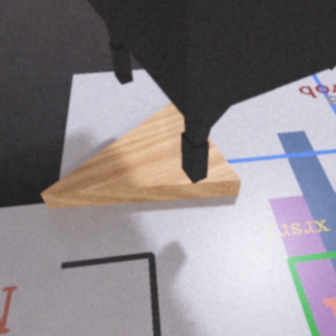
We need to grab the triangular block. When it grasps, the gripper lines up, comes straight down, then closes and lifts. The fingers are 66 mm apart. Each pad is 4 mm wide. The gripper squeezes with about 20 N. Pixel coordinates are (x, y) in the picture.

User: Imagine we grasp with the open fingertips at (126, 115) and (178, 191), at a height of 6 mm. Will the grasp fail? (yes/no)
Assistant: yes
